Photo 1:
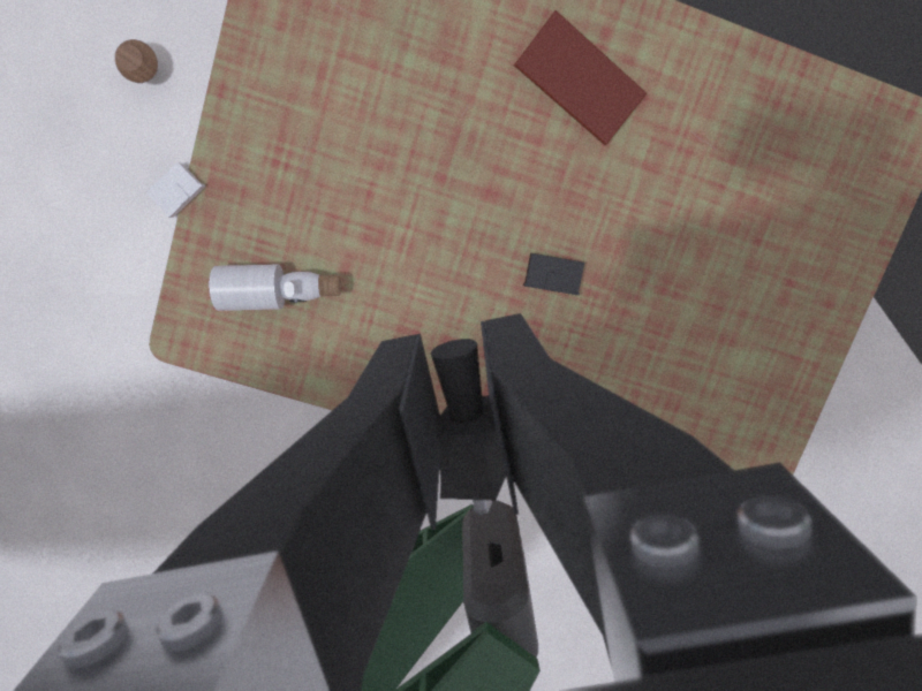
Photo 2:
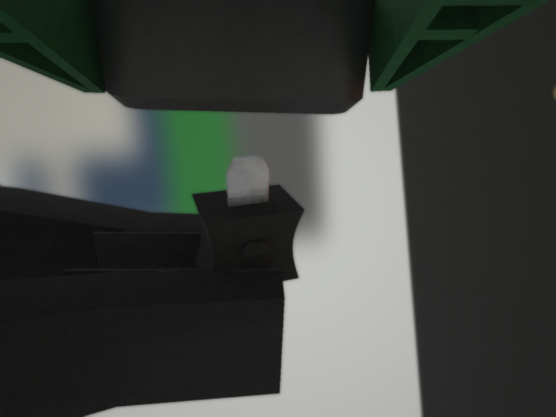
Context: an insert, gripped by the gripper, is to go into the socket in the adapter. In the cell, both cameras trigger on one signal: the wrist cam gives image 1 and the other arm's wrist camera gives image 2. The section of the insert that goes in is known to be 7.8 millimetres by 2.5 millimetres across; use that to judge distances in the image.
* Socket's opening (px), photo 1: (495, 553)
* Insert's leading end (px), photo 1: (485, 507)
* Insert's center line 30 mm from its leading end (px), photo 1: (461, 383)
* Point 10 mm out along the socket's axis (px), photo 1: (487, 514)
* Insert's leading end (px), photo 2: (246, 158)
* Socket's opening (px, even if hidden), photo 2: (220, 104)
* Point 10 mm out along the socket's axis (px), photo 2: (222, 162)
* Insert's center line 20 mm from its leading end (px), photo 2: (245, 256)
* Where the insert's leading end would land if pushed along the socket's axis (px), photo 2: (247, 105)
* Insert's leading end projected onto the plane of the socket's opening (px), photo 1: (492, 541)

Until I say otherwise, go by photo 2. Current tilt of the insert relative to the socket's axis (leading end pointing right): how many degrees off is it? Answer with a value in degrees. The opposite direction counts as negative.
0

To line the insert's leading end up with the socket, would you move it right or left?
Left

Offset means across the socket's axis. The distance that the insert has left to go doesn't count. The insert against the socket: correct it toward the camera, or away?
away

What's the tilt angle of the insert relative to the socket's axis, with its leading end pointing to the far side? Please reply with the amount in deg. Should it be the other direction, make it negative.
0

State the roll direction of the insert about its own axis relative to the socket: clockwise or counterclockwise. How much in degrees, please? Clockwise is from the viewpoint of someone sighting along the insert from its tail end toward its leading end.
Clockwise, 18°

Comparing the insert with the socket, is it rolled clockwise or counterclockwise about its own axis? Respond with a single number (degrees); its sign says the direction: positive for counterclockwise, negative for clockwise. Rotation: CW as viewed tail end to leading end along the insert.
-18
